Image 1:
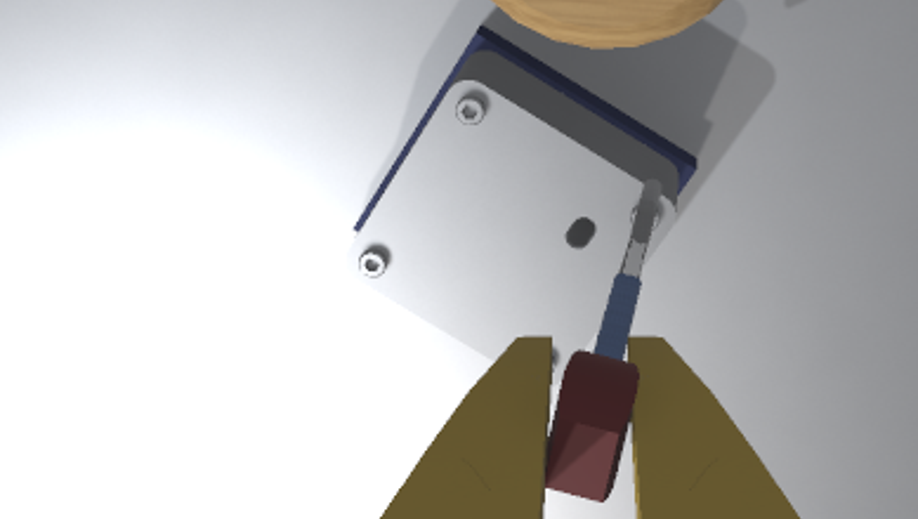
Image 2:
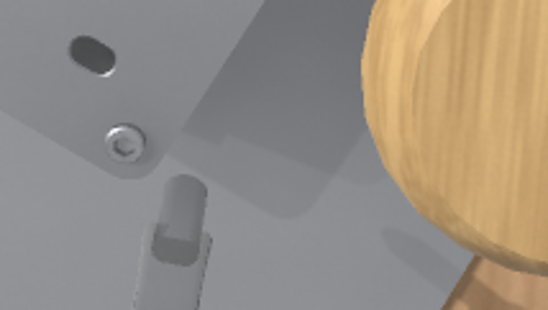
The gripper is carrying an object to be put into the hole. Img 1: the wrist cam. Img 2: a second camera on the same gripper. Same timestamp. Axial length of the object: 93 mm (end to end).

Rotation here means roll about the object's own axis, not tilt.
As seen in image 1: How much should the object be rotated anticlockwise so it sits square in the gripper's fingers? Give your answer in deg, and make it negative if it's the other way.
12
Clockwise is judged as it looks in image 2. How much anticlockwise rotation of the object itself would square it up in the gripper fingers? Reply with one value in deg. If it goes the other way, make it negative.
12
